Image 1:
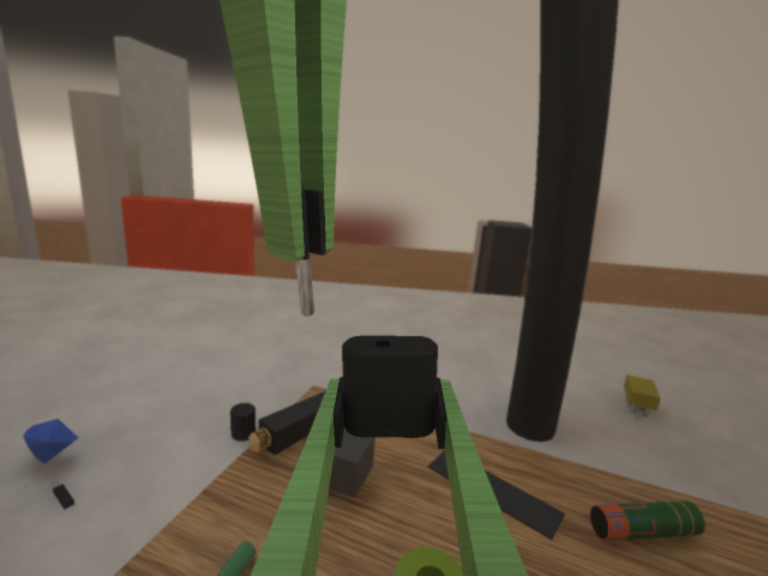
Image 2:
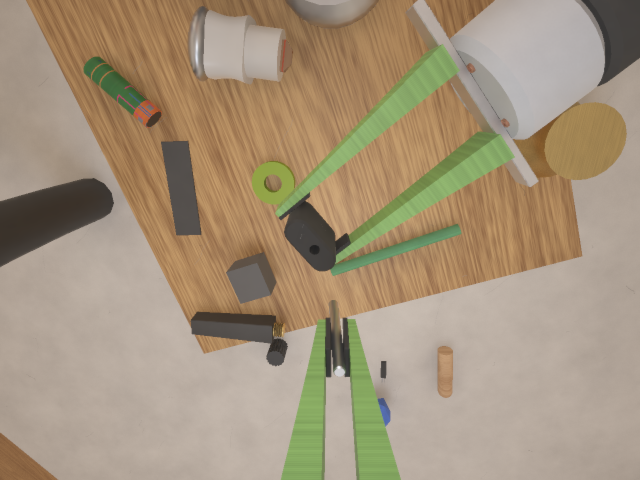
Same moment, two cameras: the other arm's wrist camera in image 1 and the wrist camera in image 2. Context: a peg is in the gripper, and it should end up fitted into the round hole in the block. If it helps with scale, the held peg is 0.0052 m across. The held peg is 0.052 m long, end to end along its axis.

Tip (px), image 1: [307, 313]
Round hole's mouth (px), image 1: [382, 343]
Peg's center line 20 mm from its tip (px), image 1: [303, 263]
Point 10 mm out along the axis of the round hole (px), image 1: [382, 318]
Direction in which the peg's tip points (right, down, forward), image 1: [0.03, 0.94, 0.34]
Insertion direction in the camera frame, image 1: [0.00, 0.95, 0.30]
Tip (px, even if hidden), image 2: [333, 303]
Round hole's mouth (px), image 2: [314, 249]
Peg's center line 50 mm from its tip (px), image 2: [339, 369]
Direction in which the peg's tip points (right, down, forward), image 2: [-0.01, -0.36, 0.93]
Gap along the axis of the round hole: 7.4 mm
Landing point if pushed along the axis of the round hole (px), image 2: [333, 296]
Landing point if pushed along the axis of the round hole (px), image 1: [308, 331]
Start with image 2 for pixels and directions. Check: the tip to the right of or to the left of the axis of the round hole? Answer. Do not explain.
Right
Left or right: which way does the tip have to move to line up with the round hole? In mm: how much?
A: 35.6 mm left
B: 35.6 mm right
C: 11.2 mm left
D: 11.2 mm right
C
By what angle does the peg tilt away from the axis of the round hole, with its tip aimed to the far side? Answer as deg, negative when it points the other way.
0
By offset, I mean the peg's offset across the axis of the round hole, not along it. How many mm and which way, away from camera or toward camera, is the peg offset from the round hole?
28.0 mm away from the camera.
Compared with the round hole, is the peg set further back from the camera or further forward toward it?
Further back
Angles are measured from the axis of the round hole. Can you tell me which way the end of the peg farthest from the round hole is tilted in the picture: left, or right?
Right
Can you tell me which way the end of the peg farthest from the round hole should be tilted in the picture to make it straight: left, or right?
Left
